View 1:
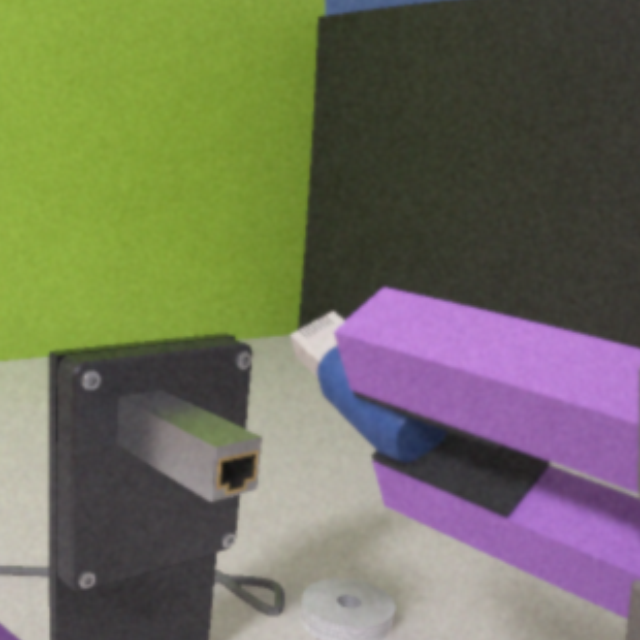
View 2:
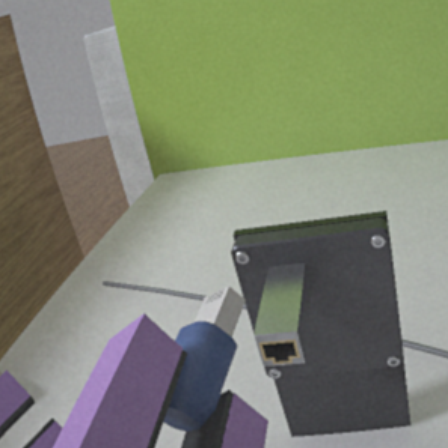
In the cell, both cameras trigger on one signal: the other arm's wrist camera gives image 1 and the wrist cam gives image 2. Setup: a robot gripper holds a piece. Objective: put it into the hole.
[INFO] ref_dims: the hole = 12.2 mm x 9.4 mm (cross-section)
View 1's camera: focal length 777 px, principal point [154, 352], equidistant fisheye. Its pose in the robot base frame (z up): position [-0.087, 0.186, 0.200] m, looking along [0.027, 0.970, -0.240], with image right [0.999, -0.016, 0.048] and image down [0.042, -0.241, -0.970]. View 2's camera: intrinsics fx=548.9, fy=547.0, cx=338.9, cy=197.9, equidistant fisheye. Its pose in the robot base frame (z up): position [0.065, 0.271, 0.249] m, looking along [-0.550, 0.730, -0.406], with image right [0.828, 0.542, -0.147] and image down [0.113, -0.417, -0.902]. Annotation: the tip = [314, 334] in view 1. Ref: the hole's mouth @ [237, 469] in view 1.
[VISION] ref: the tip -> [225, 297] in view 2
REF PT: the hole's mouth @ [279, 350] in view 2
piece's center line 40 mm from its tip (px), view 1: [417, 428]
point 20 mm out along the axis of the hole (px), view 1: [287, 496]
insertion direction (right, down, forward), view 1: [-0.55, -0.23, 0.80]
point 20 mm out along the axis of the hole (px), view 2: [273, 386]
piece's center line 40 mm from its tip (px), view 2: [178, 414]
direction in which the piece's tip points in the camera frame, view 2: [0.18, -0.63, 0.75]
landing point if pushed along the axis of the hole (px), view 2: [240, 251]
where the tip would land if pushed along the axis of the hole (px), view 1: [237, 311]
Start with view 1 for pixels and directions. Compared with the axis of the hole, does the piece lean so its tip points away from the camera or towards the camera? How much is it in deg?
away, 5 deg
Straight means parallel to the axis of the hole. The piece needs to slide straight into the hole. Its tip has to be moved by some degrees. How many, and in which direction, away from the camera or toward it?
5 degrees, toward the camera.
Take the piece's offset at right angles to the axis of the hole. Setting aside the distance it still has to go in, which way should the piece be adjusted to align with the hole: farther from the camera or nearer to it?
Farther
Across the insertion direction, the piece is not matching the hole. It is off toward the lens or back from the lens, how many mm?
Toward the lens, 22.3 mm.
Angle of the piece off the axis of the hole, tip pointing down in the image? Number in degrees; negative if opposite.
-18
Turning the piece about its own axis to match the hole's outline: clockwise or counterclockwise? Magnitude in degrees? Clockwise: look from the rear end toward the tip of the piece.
clockwise, 30 deg
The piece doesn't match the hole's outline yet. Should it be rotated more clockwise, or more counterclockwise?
It should be rotated more clockwise.
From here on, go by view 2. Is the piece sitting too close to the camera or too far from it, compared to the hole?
Too close
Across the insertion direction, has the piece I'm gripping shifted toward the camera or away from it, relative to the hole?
It has shifted toward the camera.
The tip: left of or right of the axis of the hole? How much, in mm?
left, 21.4 mm
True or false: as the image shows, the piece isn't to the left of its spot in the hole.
False
